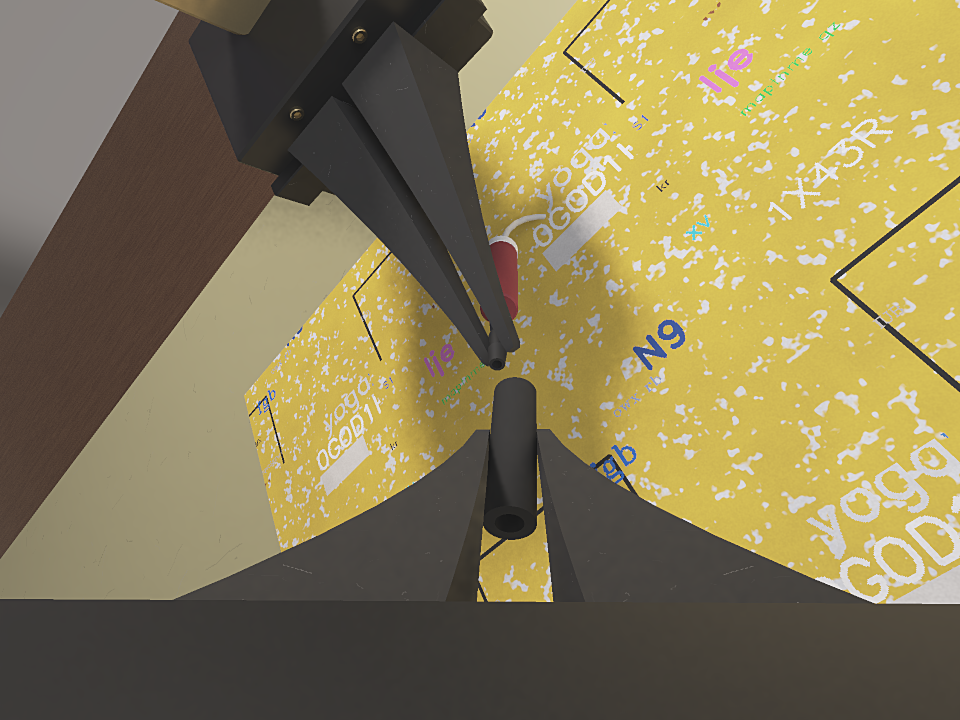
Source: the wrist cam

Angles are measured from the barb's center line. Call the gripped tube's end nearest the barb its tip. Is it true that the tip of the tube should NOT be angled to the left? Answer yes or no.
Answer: no

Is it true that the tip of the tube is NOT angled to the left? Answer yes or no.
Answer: yes

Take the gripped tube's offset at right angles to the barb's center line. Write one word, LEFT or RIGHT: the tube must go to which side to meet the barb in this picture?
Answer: LEFT

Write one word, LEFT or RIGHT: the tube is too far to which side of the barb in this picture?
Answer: RIGHT

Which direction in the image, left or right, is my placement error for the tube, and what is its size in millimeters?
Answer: Right, 5.2 mm
